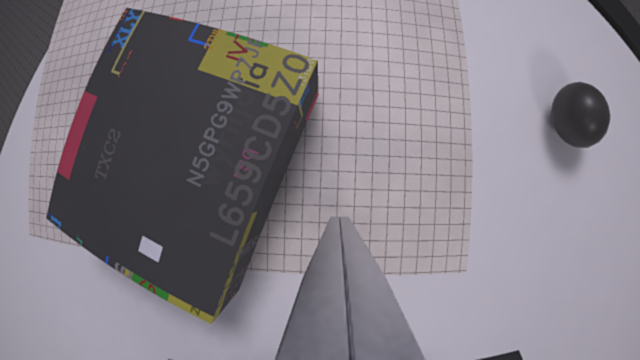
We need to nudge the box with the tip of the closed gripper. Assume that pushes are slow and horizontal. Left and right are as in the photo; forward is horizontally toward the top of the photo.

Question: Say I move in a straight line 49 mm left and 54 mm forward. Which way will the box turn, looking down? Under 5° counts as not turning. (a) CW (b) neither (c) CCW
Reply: c

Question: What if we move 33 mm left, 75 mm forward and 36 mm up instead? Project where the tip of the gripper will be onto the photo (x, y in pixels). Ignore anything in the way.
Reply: [270, 67]

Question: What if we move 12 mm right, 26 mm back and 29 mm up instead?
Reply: [366, 282]

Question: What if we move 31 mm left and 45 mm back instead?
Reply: [283, 298]

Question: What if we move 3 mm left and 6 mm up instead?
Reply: [334, 223]
